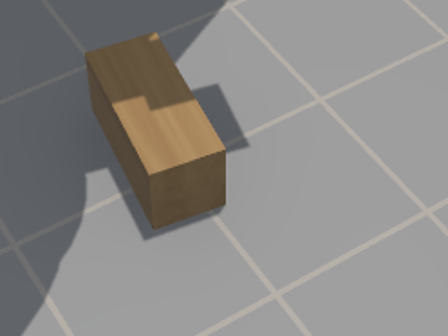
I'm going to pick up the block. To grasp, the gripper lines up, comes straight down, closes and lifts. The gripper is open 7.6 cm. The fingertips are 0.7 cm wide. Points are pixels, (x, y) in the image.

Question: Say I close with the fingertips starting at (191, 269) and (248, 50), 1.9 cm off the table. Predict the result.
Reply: A finger catches its edge, and pushes it aside.
